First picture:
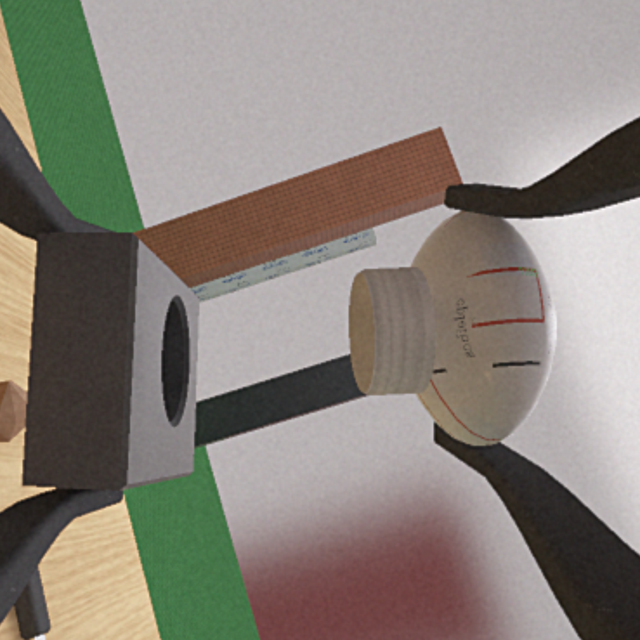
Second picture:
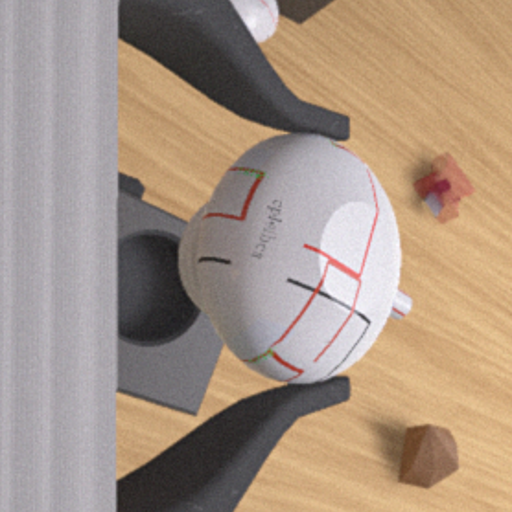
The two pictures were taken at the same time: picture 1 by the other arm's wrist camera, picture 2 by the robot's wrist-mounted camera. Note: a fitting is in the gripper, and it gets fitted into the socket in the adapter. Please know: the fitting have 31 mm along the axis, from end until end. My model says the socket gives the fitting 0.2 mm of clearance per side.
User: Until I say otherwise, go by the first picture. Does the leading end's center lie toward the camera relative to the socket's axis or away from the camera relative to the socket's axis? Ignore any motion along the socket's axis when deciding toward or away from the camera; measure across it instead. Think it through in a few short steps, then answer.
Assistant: The first picture: leading end at (360, 332), socket at (176, 360)
The second picture: leading end at (227, 258), socket at (152, 287)
Let g be the gap along the axis, d the offset away from the first picture's camera, and s the offset downward in the first picture
s ≈ -5.6 mm
In the first picture it looks 32.3 mm out along the axis: 0.98 g + 0.22 d = 32.3
In the second picture it looks 12.3 mm out along the axis: 0.41 g + 0.89 d - 0.19 s = 12.3
Solving: g = 33.6 mm, d = -2.9 mm
So: toward
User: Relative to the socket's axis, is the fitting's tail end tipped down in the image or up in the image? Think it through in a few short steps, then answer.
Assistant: Leading end at (360, 332)
30 mm back along its center line: (528, 325)
If it were straight, that would be at (539, 334)
The difference has a component of 10.2 px up in the image
At about 5.75 px/mm, that's 10.2 / 5.75 = 1.8 mm
Its tail end leans asin(1.8 / 30) = 3° that way, so its leading end points down in the image
So: up
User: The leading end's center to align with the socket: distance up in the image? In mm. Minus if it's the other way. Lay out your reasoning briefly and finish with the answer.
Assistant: Leading end at (360, 332), socket at (176, 360)
Gap along the axis ≈ 33.8 mm
Pushed straight in, it lands at (173, 330)
Its miss has a component of 30.4 px up in the image
Scale that way ≈ 5.38 px/mm
Offset = 30.4 / 5.38 = 5.7 mm
So: -5.7
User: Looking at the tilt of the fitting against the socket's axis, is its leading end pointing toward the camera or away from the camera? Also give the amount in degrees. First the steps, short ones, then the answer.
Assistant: If it were straight, the fitting would be seen about 91° from end-on
It's seen about 102° from end-on
Its tail end leans 102 - 91 = 11° away from the camera, so its leading end points toward the camera
So: toward, 11°
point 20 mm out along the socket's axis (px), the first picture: (283, 362)
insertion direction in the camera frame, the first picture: [-0.99, -0.01, 0.17]
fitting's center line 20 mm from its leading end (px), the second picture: (308, 257)
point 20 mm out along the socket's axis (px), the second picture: (197, 290)
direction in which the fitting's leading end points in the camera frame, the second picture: [-0.82, 0.01, 0.58]
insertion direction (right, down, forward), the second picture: [-0.68, 0.02, 0.73]
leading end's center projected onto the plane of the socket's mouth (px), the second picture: (147, 258)
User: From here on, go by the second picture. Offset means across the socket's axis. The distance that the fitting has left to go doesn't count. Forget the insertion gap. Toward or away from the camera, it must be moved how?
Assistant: Away from the camera
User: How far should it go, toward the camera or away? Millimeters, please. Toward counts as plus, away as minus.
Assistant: -1.4 mm
